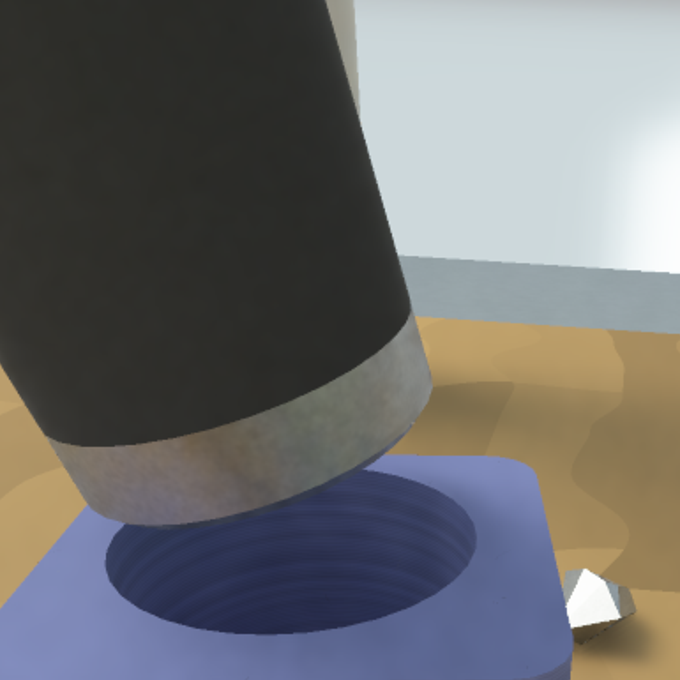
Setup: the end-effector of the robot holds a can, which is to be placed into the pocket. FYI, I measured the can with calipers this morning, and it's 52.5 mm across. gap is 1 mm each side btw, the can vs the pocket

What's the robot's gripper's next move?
Swing the can's tail end 15° right and 2° to the far side, pivoting on its lower end. Shift the can 3.1 mm right and 5.9 mm to the near side. Then guide it straight in.
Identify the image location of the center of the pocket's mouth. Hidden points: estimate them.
(299, 536)
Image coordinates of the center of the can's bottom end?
(265, 435)
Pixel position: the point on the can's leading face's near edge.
(274, 510)
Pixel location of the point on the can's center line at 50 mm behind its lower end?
(90, 34)
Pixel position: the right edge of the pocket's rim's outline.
(471, 520)
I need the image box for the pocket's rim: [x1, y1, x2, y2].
[105, 467, 475, 633]
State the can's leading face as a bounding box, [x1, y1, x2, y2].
[103, 364, 422, 528]
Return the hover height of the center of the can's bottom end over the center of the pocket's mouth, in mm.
14.0 mm
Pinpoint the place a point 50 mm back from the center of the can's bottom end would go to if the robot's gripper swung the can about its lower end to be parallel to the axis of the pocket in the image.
(211, 22)
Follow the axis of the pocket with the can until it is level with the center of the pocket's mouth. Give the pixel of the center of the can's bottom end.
(276, 521)
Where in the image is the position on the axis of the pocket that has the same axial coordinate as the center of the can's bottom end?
(289, 448)
